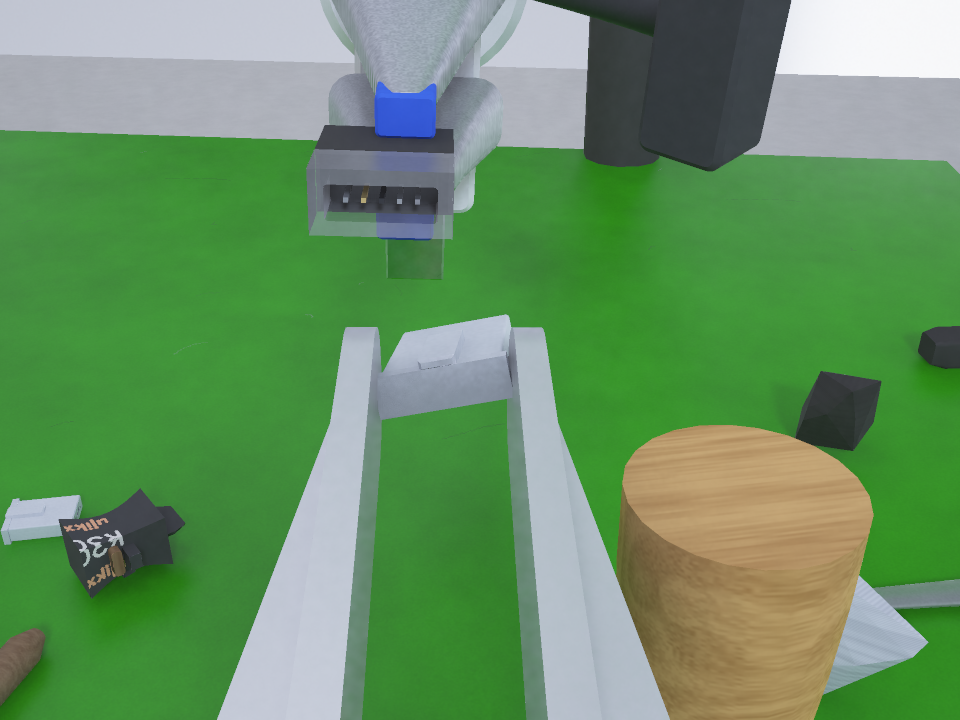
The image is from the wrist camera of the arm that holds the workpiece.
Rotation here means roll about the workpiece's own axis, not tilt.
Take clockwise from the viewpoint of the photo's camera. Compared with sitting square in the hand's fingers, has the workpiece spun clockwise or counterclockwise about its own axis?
counterclockwise
